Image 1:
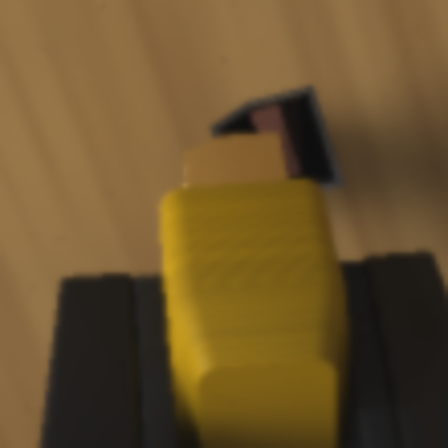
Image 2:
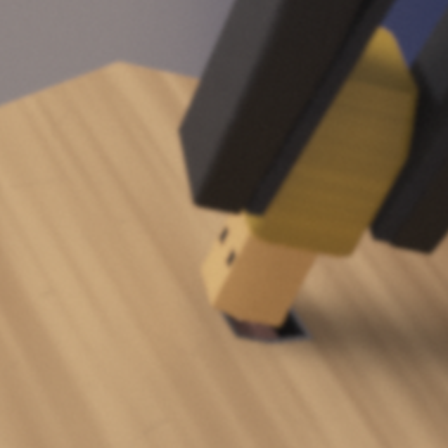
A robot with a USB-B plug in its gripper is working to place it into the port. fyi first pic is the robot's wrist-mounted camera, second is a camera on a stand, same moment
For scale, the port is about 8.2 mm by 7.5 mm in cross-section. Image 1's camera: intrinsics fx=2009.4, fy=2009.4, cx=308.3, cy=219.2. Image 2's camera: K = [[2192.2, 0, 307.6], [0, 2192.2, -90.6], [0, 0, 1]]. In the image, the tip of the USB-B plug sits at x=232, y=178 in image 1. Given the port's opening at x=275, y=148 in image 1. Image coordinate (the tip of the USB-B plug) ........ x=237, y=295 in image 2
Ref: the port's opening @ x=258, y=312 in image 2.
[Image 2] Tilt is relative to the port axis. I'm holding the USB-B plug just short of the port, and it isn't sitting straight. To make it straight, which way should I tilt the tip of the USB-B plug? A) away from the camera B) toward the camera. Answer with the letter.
A
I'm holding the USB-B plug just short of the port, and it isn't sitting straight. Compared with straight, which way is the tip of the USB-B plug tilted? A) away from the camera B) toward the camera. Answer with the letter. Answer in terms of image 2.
B
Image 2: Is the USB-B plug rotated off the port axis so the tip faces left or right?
left
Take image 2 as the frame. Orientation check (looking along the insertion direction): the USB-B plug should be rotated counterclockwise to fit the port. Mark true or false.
True
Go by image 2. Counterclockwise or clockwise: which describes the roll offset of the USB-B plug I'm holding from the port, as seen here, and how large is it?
Clockwise, 15°.
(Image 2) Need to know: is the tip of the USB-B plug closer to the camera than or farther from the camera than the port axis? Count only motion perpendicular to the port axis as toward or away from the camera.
closer
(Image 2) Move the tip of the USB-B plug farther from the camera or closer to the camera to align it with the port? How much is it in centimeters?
farther, 0.2 cm
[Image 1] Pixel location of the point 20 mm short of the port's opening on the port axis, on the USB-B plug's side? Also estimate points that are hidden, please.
x=272, y=297
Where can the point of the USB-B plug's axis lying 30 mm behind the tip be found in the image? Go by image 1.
x=267, y=422
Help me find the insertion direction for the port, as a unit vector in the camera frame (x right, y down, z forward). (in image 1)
[0.00, -0.54, 0.84]
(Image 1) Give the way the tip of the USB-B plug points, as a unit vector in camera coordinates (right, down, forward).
[-0.11, -0.54, 0.83]
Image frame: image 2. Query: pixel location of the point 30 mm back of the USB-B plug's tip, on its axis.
x=361, y=62
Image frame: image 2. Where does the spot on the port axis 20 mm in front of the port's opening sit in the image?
x=319, y=159
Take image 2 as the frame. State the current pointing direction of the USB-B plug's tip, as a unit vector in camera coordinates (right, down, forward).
[-0.41, 0.82, 0.41]
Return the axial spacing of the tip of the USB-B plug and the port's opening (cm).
0.3 cm
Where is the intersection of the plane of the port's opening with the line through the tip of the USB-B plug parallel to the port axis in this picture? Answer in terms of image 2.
x=229, y=315
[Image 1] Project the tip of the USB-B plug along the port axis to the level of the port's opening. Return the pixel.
x=233, y=160
